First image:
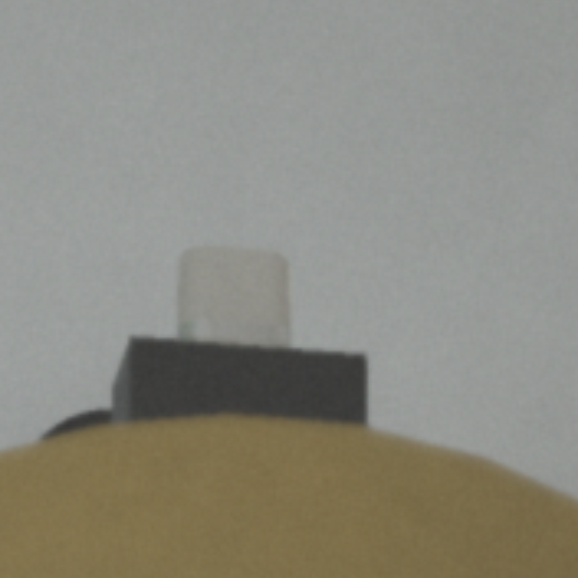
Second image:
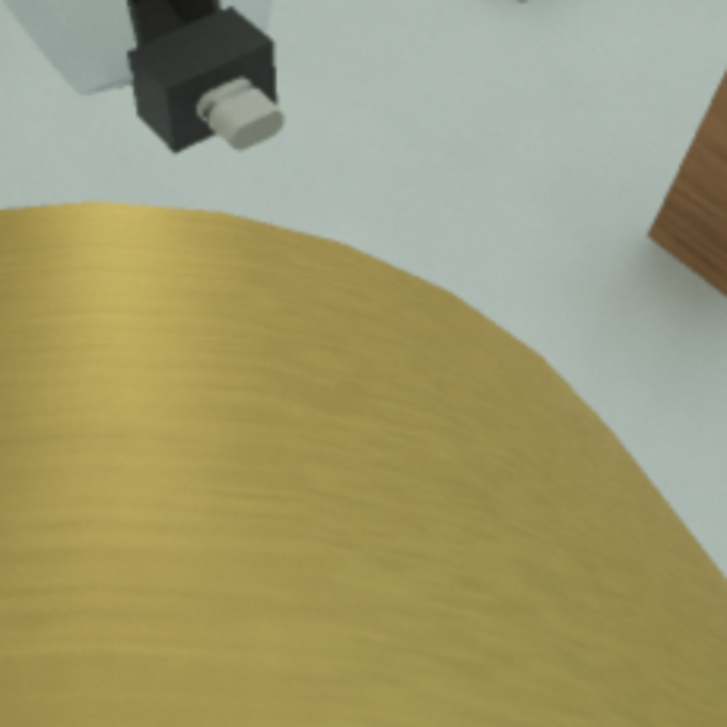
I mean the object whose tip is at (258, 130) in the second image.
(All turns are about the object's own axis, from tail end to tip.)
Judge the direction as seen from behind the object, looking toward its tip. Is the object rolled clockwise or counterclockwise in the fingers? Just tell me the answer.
Clockwise
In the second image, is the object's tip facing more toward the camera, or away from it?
Toward
